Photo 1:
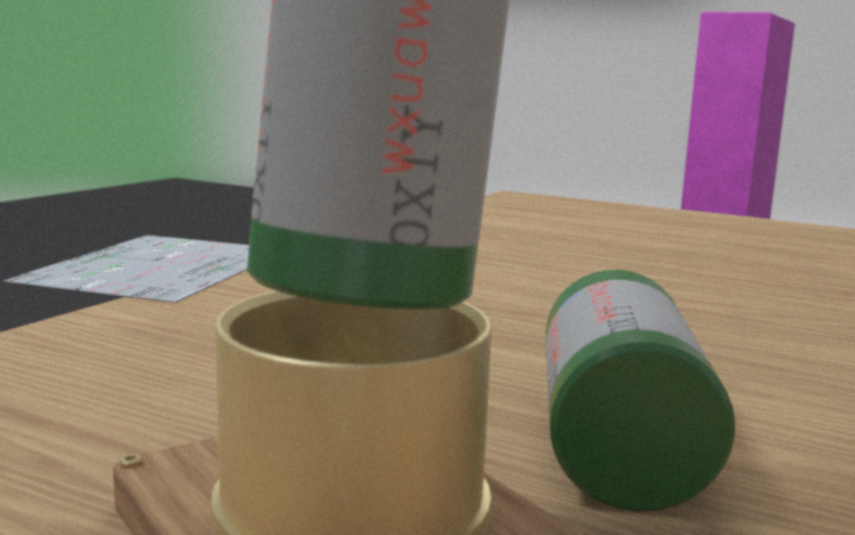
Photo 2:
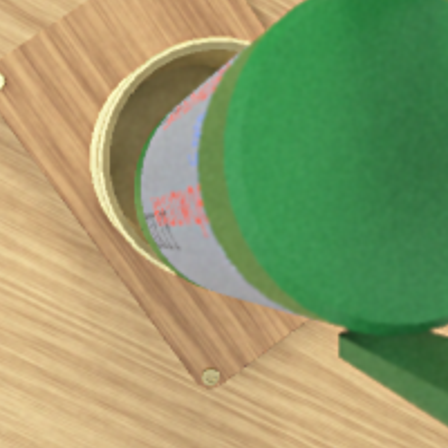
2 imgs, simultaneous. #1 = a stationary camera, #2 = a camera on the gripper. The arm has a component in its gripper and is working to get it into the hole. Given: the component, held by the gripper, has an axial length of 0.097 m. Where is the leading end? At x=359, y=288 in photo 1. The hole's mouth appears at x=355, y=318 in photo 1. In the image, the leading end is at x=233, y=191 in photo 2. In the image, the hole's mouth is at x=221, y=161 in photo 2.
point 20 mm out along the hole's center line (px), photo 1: x=356, y=242
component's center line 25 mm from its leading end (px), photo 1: x=370, y=186
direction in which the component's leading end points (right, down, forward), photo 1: [-0.12, 0.99, 0.12]
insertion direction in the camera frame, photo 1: [-0.03, 0.97, 0.23]
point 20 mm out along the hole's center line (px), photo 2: x=234, y=162
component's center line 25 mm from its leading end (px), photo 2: x=260, y=185
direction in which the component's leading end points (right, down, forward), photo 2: [-0.25, 0.05, 0.97]
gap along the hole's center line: 10.3 mm
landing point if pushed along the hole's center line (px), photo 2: x=226, y=189
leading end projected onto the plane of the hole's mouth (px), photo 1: x=358, y=328
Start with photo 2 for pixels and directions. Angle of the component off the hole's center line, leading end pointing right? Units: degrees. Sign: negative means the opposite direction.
-5
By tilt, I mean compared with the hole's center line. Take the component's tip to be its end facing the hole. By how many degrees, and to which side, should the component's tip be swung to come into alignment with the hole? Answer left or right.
5 degrees, right
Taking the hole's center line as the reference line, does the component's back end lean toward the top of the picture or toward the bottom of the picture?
up
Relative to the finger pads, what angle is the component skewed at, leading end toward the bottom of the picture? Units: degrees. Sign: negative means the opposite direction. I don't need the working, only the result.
3
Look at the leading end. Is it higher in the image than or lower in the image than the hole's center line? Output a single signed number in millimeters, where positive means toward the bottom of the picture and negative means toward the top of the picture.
8.1
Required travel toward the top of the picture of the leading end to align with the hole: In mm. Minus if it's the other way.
8.1
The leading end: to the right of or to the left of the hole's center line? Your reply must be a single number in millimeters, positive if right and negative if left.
1.5
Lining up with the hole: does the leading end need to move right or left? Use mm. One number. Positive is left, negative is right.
1.5
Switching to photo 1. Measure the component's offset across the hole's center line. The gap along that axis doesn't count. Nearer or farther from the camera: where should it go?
farther
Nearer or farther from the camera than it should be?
nearer
